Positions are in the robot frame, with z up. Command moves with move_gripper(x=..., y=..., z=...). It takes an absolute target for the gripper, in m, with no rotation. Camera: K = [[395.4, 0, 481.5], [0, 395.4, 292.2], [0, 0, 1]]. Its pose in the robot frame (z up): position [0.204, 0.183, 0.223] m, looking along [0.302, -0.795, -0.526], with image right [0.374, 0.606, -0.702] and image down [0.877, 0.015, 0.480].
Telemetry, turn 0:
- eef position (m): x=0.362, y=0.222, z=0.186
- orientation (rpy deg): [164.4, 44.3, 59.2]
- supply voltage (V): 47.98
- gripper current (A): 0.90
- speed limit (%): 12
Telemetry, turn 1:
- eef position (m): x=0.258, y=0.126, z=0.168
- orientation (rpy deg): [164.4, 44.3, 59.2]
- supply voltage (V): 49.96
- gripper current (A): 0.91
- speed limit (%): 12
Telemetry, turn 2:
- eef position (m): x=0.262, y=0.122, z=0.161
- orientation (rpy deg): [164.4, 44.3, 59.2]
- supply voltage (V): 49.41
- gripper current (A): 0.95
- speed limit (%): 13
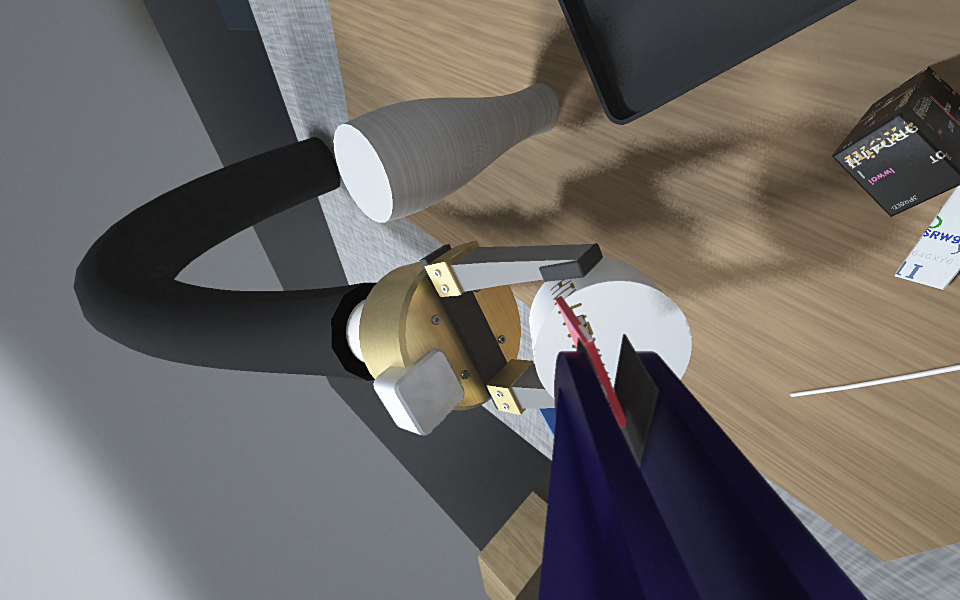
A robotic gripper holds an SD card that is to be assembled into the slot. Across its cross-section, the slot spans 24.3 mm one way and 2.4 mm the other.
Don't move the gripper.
move_gripper(x=0.262, y=0.122, z=0.161)

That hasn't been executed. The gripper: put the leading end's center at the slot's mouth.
move_gripper(x=0.276, y=0.116, z=0.149)

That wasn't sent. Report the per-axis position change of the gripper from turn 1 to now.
x=0.004, y=-0.004, z=-0.007
